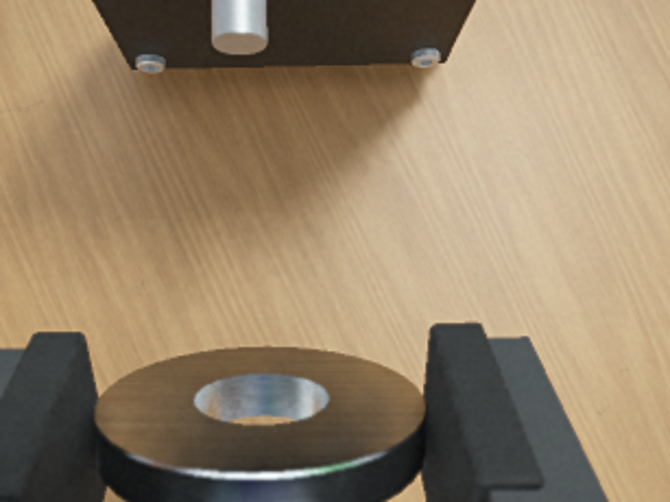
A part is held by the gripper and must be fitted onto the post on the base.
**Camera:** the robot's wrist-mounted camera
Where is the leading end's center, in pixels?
[261, 397]

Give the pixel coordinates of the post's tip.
[239, 43]

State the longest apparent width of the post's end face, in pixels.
55 px

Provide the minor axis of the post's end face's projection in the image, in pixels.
23 px

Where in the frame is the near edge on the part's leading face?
[265, 475]

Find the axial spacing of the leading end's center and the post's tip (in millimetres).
43.6 mm

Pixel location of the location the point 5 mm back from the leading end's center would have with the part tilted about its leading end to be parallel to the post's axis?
[262, 435]

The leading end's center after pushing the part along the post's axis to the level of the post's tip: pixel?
[254, 63]

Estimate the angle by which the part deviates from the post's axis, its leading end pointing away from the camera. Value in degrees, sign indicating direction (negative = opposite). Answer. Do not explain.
-19

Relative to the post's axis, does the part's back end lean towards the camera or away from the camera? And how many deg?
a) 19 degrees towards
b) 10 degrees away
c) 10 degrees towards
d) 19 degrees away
d

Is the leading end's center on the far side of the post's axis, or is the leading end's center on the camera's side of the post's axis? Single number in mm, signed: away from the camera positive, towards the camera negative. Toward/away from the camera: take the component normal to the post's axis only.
6.2

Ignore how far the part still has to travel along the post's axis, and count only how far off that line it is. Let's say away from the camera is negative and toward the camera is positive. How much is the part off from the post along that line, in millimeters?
-6.2 mm

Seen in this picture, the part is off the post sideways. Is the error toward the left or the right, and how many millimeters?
Toward the right, 1.8 mm

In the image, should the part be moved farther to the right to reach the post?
No
